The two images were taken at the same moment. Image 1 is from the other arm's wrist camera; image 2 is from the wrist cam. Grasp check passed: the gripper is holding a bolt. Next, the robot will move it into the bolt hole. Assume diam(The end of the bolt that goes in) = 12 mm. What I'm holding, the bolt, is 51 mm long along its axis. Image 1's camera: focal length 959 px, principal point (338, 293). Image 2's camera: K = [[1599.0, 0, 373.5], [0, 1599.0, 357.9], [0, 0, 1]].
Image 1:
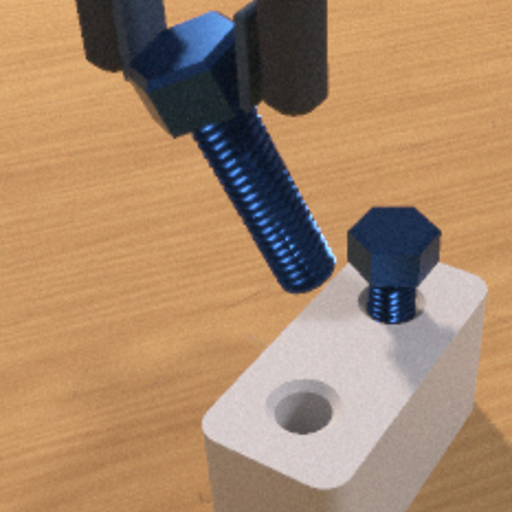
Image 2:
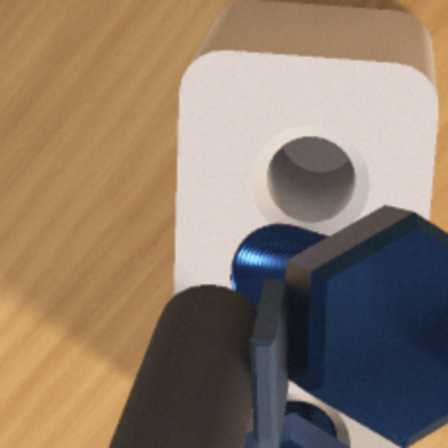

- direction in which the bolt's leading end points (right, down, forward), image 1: [0.37, 0.69, 0.63]
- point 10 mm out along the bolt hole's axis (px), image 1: (302, 372)
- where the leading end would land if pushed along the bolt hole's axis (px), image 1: (312, 408)
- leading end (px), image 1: (308, 273)
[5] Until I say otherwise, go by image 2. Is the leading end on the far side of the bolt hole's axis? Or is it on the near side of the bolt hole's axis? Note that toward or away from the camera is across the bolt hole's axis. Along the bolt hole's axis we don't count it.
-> far side
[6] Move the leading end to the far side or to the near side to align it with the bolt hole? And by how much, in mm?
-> near side, 1 mm
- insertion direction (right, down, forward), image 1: [0.00, 0.77, 0.63]
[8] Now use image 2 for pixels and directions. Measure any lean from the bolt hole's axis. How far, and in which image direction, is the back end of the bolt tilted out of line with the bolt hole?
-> 15° to the right
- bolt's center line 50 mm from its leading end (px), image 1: (185, 52)
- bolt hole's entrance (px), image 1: (303, 406)
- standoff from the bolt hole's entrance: 37 mm
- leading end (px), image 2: (277, 271)
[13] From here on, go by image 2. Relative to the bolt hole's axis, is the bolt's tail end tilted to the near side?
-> yes
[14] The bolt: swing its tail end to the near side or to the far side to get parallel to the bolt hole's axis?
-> far side
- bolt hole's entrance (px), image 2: (310, 183)
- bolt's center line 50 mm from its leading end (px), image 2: (409, 331)
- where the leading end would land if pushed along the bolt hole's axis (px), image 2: (295, 185)
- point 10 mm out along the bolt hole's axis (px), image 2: (306, 204)
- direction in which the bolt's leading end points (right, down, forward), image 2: [-0.29, -0.16, 0.94]
